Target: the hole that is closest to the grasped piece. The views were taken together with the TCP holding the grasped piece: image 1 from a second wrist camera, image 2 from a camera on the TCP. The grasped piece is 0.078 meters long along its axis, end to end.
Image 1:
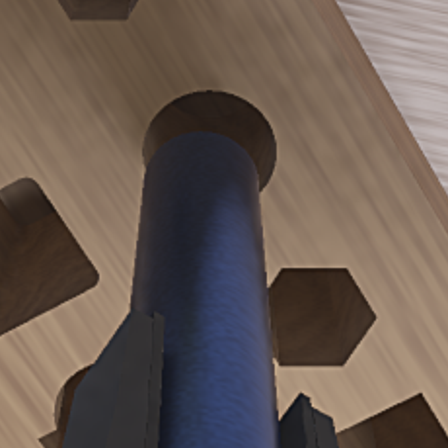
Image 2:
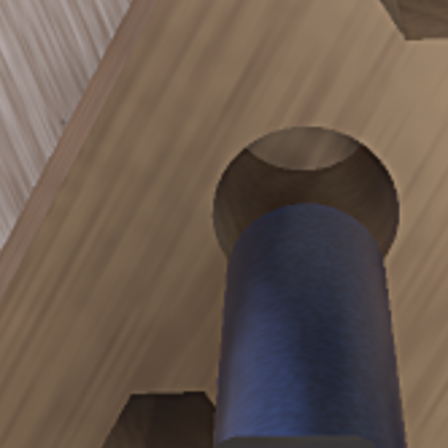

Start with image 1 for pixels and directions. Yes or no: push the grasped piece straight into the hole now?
Yes. It's lined up and straight, so guide it straight in.
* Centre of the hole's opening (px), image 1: (209, 153)
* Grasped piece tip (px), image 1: (201, 184)
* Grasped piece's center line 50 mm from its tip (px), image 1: (198, 392)
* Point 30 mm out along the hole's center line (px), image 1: (209, 248)
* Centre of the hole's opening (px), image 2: (306, 213)
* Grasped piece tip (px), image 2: (305, 277)
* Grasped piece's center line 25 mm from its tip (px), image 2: (308, 397)
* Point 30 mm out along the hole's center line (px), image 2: (309, 340)
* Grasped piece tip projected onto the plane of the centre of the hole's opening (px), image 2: (304, 226)
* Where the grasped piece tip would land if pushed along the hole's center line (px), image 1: (201, 147)
